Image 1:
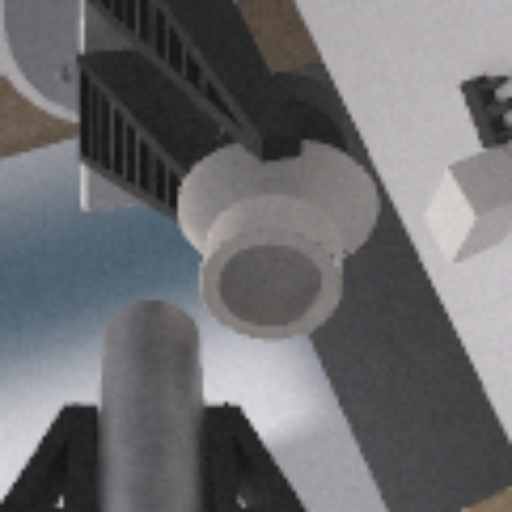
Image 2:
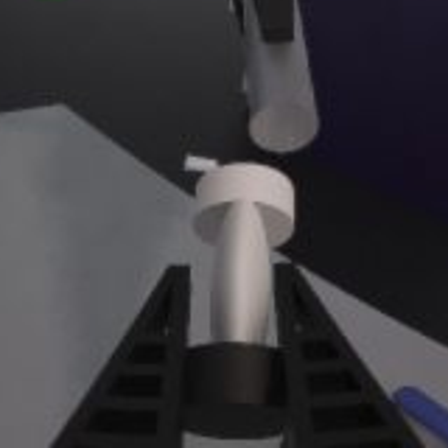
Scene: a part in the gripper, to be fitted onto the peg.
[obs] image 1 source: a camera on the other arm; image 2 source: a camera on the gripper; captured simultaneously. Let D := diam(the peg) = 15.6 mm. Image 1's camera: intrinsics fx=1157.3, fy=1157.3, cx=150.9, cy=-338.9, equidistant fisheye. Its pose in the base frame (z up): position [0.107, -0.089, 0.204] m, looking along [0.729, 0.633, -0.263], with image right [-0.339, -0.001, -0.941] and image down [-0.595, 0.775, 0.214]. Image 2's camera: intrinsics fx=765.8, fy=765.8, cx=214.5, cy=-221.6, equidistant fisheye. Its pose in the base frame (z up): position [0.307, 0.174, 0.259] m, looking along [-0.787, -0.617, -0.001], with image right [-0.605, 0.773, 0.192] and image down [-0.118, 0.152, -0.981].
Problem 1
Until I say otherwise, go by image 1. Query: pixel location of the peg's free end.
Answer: [151, 339]
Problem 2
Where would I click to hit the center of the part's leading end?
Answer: [270, 286]
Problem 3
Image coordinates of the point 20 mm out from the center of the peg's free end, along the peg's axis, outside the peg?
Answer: [152, 279]
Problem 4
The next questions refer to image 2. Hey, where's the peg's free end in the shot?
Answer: [284, 128]
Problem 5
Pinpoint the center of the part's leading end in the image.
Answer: [244, 191]
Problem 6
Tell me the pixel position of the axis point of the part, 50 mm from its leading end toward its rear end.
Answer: [236, 379]
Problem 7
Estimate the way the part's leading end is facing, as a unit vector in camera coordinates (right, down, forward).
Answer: [0.06, -0.40, 0.91]
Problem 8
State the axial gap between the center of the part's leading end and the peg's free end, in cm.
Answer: 0.18 cm
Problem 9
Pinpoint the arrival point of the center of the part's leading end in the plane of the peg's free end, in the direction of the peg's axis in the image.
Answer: [244, 185]
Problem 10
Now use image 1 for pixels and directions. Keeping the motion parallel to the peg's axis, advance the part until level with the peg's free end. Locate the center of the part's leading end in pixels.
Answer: [271, 292]
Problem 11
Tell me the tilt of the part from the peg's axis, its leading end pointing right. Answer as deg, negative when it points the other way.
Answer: -8
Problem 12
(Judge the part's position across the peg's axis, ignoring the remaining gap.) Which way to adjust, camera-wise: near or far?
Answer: Far.
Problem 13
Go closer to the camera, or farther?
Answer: Farther.
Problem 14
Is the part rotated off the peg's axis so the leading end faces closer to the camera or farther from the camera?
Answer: Farther
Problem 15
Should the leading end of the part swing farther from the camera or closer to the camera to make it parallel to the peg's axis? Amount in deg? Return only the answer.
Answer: Closer, 3°
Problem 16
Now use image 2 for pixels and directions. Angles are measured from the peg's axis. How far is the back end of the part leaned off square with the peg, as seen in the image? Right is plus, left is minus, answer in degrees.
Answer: -4°
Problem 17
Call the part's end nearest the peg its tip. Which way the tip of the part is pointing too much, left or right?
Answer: It points too much to the right.
